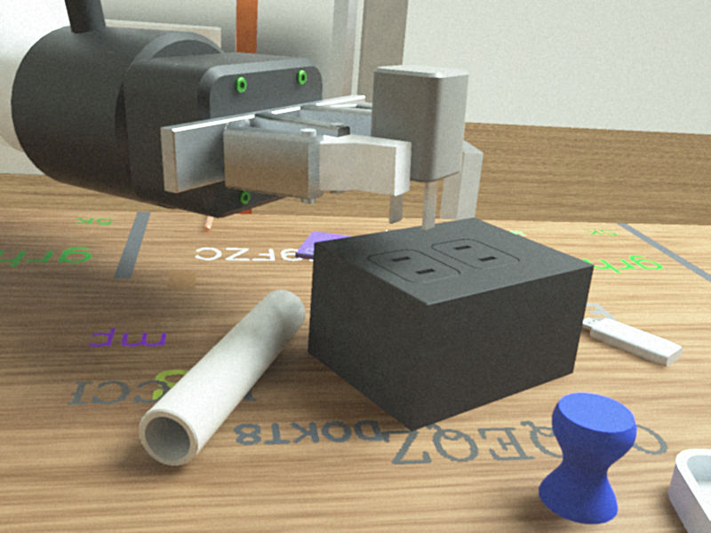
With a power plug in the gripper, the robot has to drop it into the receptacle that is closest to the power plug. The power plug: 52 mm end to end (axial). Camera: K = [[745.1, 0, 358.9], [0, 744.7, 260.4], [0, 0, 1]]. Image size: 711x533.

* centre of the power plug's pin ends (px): [411, 225]
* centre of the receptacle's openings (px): [413, 265]
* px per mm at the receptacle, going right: 3.0
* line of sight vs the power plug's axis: 74°
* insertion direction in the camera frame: [-0.08, 0.94, 0.34]
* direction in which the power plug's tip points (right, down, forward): [-0.04, 0.94, 0.32]
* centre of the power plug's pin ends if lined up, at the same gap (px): [416, 232]
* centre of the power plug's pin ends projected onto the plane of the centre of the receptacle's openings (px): [408, 257]
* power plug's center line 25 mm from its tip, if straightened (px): [419, 152]
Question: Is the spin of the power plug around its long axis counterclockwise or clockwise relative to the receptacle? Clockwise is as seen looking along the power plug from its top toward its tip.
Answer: counterclockwise
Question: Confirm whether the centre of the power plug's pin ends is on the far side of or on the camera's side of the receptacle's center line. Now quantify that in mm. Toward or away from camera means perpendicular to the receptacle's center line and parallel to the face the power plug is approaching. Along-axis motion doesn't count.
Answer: 7.0 mm to the far side
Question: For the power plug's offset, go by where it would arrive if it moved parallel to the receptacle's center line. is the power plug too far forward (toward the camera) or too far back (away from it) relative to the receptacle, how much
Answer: too far back, 7.0 mm
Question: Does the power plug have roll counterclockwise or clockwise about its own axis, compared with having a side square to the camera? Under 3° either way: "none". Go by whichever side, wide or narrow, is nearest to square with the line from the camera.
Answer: clockwise
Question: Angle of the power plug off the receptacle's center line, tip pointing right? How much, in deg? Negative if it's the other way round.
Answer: 2
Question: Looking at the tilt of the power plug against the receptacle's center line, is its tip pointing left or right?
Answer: right
